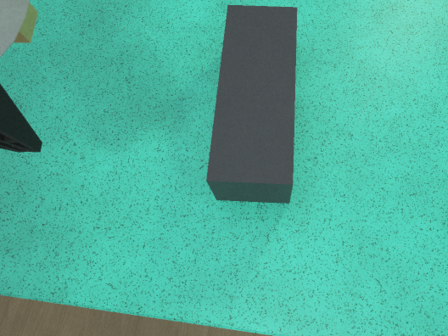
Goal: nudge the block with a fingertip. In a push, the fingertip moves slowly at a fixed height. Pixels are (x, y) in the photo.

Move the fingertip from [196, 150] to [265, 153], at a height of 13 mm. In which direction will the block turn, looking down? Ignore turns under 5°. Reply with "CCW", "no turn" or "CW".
CCW
